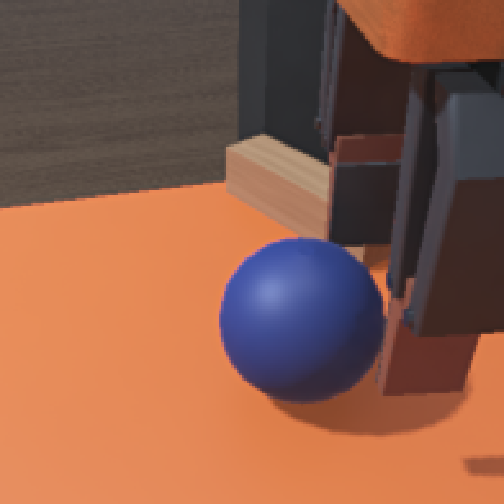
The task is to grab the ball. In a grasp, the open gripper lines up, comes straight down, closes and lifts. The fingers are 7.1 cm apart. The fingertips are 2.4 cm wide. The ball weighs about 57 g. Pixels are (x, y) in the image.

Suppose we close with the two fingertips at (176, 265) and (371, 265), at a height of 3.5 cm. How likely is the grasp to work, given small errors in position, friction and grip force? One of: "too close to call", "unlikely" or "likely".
too close to call
